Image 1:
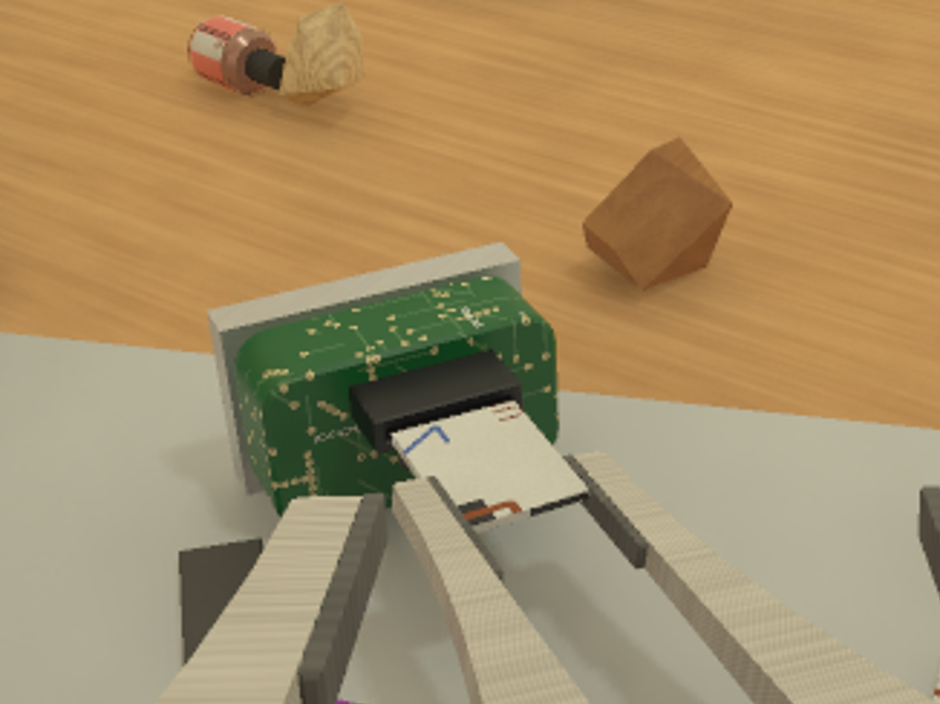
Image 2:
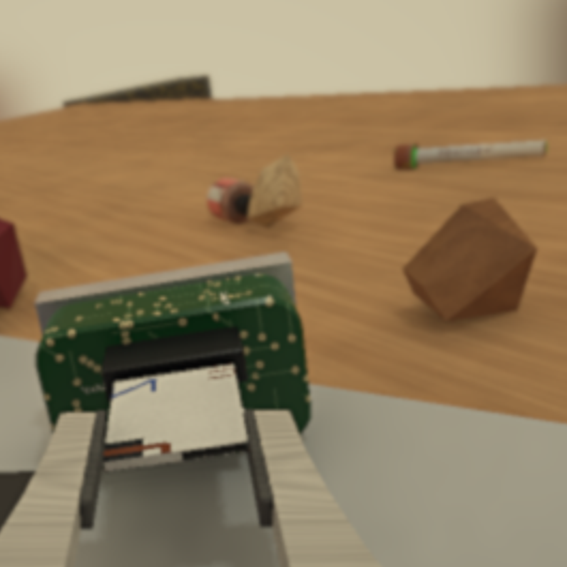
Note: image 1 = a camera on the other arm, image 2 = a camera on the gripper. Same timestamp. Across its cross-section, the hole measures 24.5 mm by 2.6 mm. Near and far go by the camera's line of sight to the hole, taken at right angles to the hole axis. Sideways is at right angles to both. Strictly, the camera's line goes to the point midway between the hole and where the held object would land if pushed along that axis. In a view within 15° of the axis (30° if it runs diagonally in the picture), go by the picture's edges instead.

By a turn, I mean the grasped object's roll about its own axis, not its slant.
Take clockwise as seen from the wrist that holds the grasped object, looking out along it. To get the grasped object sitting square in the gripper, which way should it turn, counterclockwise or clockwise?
Clockwise
